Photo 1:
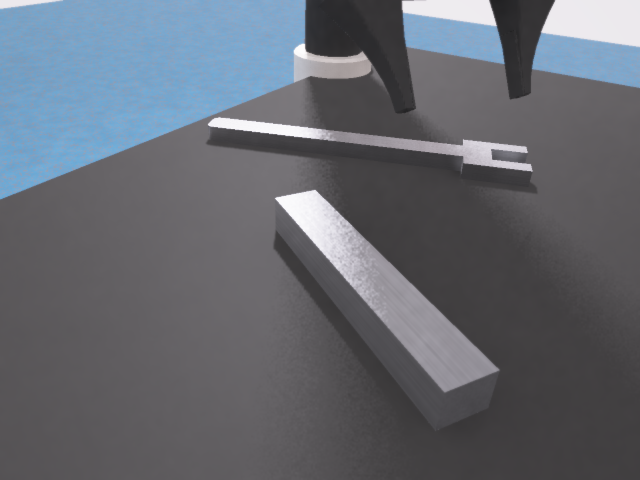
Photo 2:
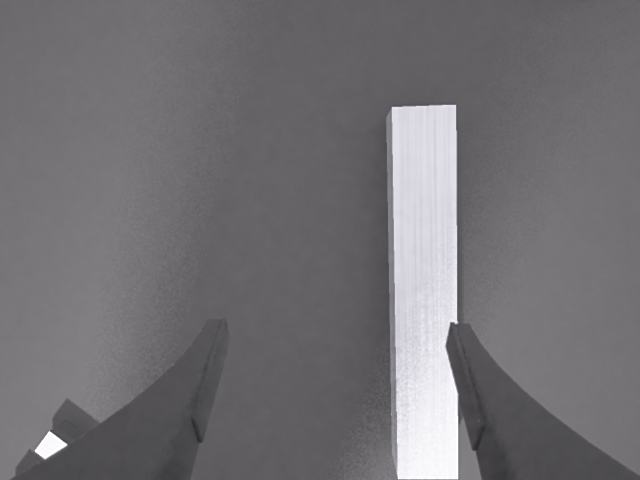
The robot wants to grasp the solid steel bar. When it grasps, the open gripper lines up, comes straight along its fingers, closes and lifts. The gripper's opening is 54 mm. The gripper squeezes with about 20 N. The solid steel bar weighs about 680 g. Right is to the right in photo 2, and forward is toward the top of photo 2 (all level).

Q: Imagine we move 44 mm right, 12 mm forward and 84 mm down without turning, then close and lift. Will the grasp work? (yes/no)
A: yes
